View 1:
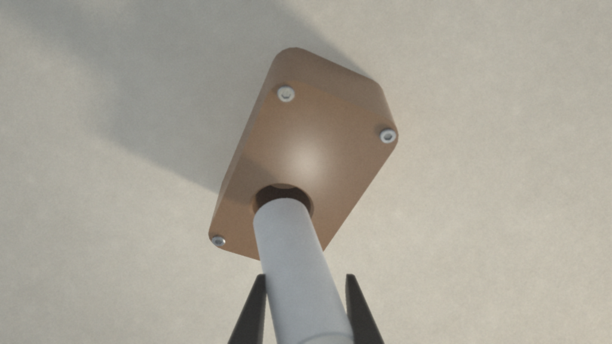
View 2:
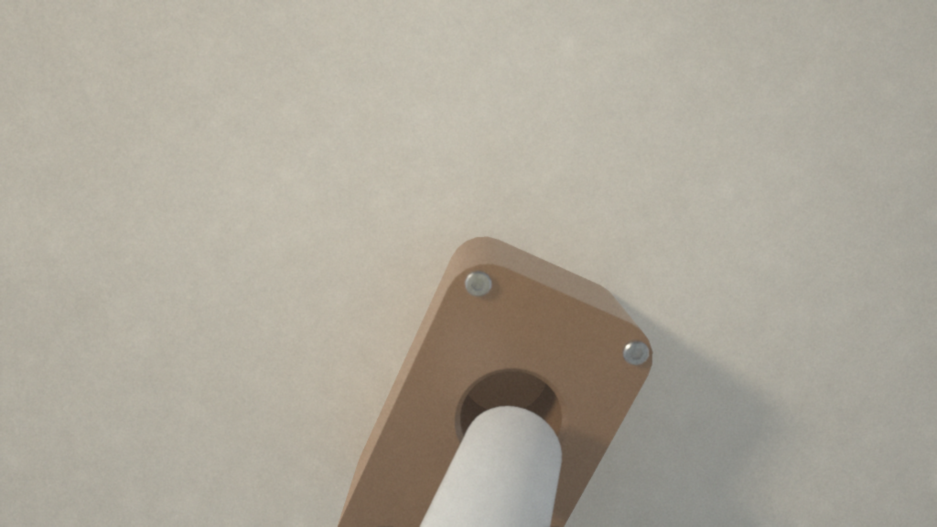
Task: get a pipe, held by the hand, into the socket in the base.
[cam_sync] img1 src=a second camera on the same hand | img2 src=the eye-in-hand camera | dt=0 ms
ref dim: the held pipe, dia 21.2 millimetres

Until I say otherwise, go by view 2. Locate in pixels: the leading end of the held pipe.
(512, 451)
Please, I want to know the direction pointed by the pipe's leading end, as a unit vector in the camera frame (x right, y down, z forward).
[0.24, -0.23, 0.94]
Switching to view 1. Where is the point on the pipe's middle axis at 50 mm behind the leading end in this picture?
(314, 337)
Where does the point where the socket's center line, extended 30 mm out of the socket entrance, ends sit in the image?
(277, 267)
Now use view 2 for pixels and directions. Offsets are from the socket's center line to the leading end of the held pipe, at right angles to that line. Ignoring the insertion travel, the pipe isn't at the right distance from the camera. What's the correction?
Bring it closer to the camera.
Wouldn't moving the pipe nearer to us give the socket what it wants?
Yes
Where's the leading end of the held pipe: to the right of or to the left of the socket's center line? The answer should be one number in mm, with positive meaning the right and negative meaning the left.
-0.7
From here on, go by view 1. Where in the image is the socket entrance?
(281, 208)
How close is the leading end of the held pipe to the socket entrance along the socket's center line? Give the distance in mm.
9.2 mm
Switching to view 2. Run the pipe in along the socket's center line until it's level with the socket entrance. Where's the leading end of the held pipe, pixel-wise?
(509, 430)
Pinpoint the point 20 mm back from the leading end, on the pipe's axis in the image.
(493, 507)
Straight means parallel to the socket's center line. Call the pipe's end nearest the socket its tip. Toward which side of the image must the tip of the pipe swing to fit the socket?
Left
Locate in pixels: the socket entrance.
(511, 421)
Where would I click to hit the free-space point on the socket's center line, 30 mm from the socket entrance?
(522, 500)
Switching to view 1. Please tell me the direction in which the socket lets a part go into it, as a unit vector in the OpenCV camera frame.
[0.00, -0.59, 0.81]
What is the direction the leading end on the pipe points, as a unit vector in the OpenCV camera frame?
[-0.24, -0.56, 0.79]
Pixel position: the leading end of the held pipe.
(281, 220)
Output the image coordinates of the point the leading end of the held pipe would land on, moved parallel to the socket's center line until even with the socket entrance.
(282, 204)
